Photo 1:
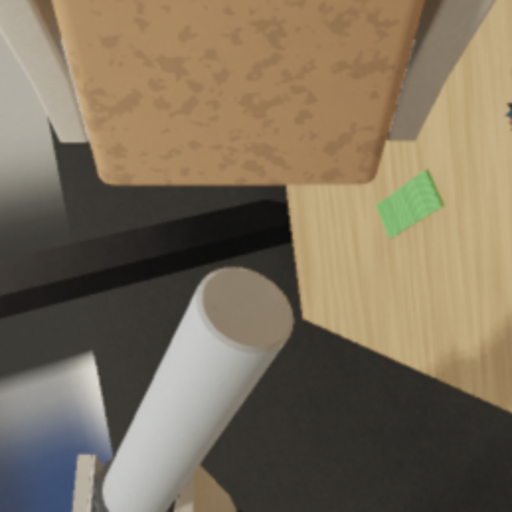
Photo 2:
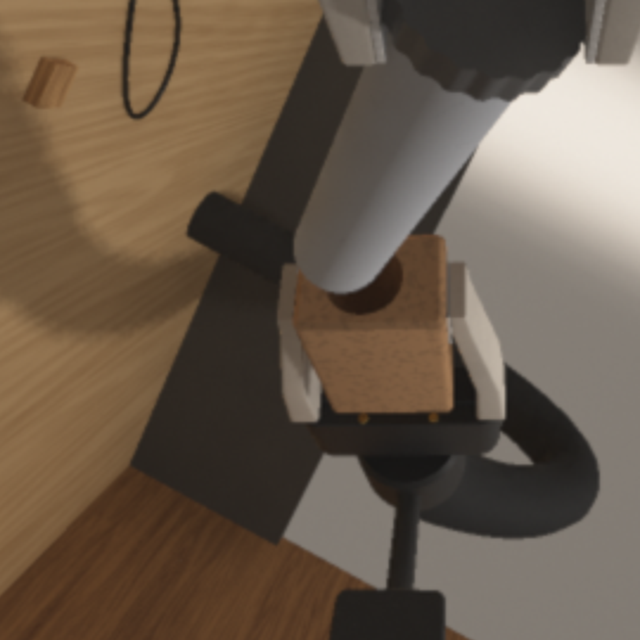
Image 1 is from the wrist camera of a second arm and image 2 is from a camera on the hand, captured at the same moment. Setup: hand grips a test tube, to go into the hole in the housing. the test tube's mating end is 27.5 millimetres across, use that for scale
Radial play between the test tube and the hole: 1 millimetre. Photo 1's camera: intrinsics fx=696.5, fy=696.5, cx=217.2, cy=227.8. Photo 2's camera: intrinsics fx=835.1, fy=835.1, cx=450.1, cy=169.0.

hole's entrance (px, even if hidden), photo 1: (250, 116)
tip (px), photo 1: (246, 306)
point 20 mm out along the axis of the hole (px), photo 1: (249, 174)
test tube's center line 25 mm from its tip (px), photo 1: (218, 354)
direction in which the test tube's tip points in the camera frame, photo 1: [0.30, -0.64, -0.70]
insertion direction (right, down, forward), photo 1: [-0.02, -0.55, -0.84]
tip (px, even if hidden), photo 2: (339, 248)
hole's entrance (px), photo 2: (362, 277)
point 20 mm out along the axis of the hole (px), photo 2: (356, 252)
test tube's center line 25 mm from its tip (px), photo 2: (355, 221)
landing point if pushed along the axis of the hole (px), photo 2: (360, 321)
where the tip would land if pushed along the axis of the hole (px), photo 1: (249, 181)
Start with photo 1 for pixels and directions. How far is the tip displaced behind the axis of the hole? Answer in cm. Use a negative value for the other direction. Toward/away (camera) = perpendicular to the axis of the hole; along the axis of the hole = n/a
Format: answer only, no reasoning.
-1.71
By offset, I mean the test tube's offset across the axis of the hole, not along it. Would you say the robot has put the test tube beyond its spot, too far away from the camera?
No
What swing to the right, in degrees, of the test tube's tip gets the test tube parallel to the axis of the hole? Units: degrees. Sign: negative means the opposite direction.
-19
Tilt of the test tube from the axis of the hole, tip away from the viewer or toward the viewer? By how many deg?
10 degrees away
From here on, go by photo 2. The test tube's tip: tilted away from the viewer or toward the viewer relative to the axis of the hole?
away
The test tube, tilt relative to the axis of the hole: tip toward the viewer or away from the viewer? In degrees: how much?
15 degrees away
